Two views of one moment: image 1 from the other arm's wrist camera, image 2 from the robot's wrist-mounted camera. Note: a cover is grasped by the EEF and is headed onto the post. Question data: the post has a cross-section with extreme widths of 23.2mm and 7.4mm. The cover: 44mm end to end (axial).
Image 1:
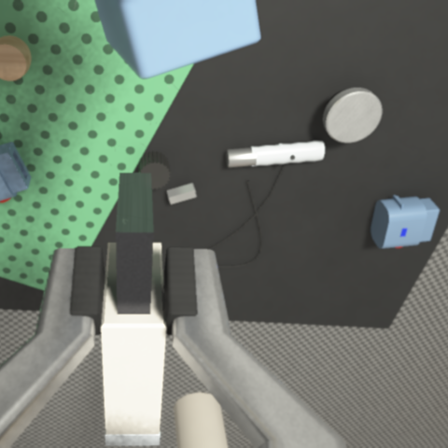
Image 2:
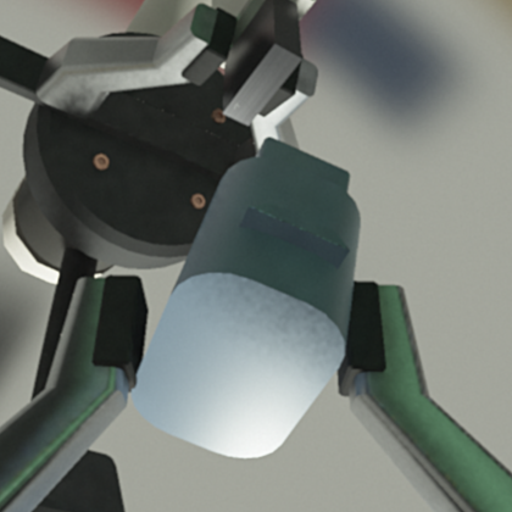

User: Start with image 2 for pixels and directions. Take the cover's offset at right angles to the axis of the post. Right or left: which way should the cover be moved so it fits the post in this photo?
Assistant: left
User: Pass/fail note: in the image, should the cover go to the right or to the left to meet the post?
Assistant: To the left
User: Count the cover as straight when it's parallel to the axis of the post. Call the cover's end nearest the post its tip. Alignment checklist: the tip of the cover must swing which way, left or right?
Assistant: left
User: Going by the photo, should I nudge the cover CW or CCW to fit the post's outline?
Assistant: Nudge it 12° CW.
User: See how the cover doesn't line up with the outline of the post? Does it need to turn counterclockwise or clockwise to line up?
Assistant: clockwise
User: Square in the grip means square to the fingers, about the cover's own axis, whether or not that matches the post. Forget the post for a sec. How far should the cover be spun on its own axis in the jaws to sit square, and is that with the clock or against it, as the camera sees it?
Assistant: 19 degrees against the clock
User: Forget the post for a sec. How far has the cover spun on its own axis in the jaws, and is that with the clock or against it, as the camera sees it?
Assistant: 19 degrees with the clock
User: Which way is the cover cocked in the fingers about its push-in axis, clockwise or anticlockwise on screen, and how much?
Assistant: clockwise, 19°
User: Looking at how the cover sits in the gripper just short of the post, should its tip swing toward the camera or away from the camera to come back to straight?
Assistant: Its tip should swing 12° toward the camera.
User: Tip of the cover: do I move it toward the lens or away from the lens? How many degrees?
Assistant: Toward the lens, 12°
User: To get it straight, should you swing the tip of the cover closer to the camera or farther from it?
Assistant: closer
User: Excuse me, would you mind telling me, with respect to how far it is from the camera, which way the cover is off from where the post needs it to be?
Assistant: Too far from the camera
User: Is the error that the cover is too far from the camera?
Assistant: Yes
